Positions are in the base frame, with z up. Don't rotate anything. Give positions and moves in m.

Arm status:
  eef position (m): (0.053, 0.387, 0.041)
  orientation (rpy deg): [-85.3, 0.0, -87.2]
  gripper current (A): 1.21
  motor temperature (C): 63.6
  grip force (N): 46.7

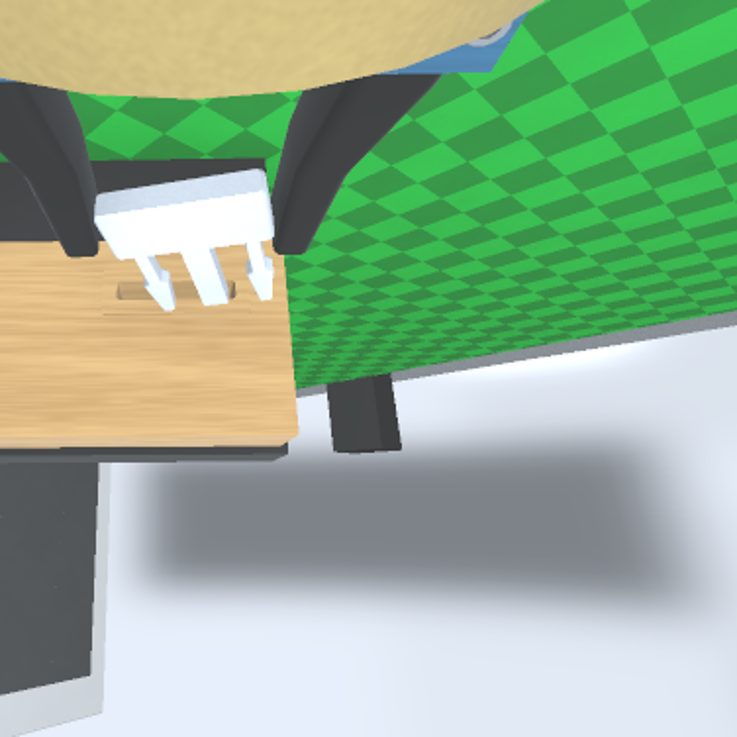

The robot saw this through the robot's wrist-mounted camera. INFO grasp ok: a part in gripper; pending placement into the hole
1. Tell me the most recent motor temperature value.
63.6 C

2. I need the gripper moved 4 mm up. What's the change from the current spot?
(0.000, 0.000, 0.004)
